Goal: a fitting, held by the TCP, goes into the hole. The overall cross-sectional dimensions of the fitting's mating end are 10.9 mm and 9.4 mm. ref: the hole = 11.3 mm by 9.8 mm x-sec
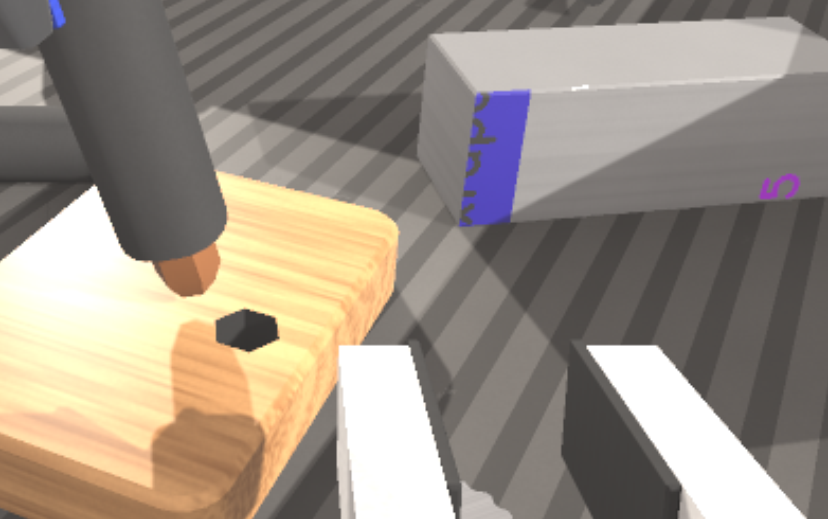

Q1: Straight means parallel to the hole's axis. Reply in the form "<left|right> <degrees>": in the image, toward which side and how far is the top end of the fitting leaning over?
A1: left 13
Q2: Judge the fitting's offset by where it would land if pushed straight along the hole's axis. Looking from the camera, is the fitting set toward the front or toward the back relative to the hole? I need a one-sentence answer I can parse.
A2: It is set toward the back.
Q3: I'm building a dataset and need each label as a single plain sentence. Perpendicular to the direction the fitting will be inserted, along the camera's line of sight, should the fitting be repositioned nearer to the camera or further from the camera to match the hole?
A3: It should be repositioned nearer to the camera.
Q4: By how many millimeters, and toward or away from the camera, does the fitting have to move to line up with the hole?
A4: 7.8 mm toward the camera.
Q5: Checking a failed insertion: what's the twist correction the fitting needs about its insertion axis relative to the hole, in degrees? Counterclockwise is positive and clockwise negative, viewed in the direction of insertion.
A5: -23°
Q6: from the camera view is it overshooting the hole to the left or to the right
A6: to the left
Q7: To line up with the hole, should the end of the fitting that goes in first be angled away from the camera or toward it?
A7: toward
